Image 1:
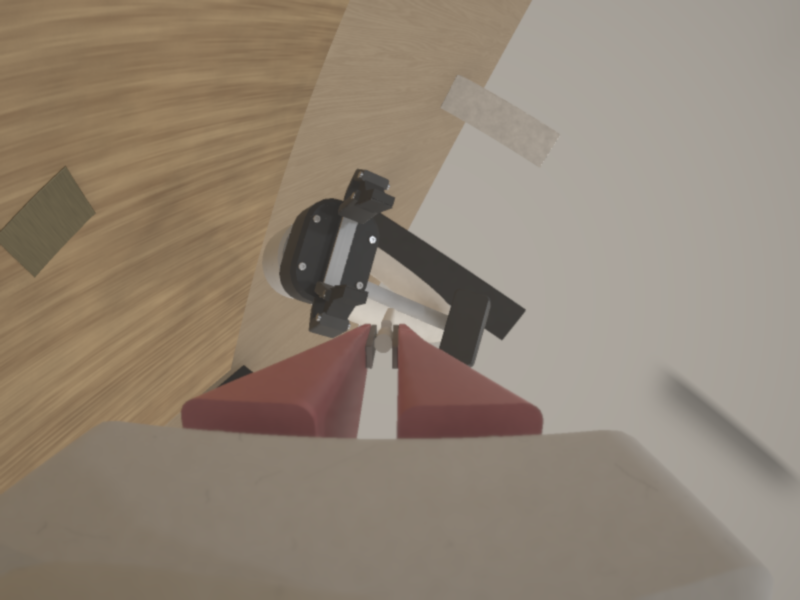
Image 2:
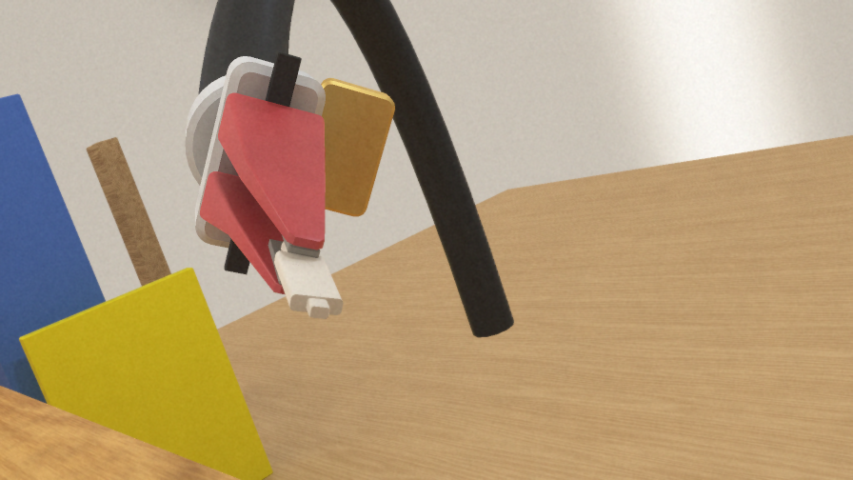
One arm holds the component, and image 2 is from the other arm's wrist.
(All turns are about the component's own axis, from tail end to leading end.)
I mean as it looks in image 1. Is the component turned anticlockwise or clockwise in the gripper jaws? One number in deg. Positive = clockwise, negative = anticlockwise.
+5

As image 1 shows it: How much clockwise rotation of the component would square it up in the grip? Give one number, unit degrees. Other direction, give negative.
-5

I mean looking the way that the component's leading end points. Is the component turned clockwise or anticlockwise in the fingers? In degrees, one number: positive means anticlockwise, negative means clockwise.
-5
